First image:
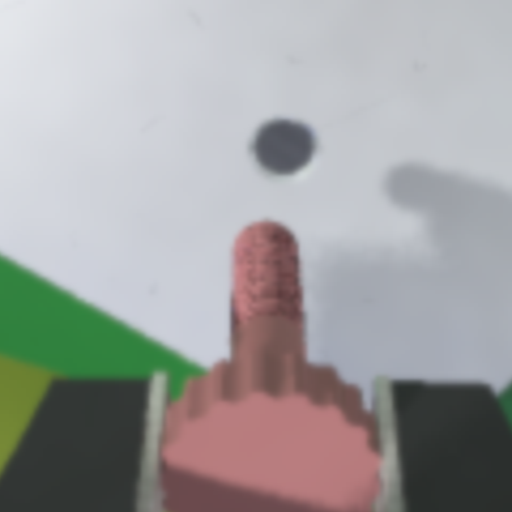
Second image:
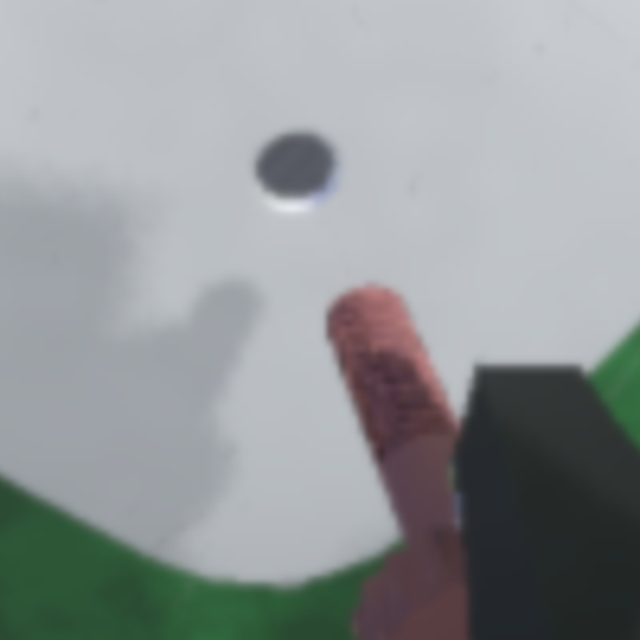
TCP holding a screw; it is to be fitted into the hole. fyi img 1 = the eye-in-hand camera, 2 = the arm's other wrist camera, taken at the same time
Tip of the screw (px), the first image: (266, 248)
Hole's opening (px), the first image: (284, 150)
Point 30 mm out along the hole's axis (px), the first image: (284, 282)
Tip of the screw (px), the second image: (364, 316)
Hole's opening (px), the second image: (296, 172)
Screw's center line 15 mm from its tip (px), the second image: (418, 448)
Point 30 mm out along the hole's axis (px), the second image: (370, 376)
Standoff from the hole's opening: 24.7 mm
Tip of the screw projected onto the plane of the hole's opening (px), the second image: (304, 155)
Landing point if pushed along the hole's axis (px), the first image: (269, 146)

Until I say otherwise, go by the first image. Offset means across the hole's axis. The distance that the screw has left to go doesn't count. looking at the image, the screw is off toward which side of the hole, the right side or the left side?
the left side

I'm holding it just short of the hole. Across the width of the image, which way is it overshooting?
To the left.

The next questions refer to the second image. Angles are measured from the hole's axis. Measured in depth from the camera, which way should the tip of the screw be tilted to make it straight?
Away from the camera

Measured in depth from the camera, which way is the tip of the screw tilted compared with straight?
Toward the camera

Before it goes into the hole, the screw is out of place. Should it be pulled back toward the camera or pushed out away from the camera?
Pushed out

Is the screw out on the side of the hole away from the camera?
No
